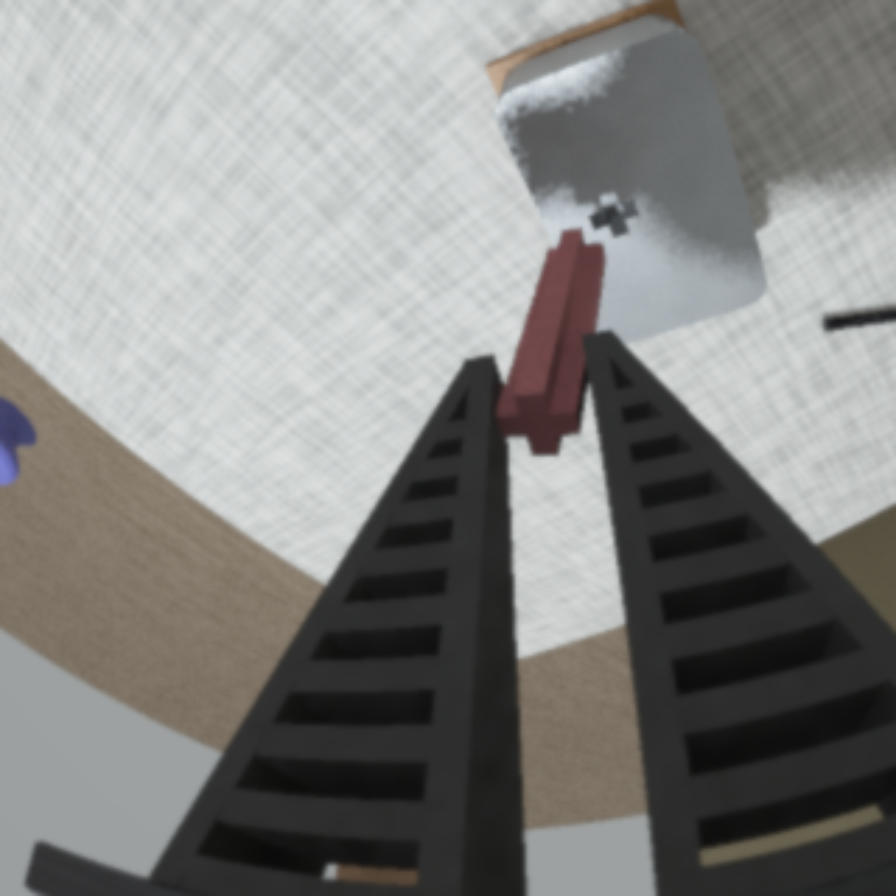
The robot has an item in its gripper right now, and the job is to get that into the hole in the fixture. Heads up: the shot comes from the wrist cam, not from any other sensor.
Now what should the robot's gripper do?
Tilt the item's rear end 8 degrees right and 3 degrees away from the camera, pivoting on its leading end. Roll it 10 degrees counterclockwise, as seen from its rear end. Shift the item 9.1 mm right and 3.7 mm away from the camera. Then guide it straight in.

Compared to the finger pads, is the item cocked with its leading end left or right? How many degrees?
11 degrees right

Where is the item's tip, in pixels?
[577, 253]

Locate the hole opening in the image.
[613, 215]

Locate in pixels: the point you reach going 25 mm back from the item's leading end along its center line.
[562, 321]

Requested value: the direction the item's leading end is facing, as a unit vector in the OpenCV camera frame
[0.20, -0.55, 0.81]

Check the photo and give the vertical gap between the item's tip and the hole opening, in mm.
22.9

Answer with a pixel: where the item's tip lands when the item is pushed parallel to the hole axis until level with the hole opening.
[573, 206]
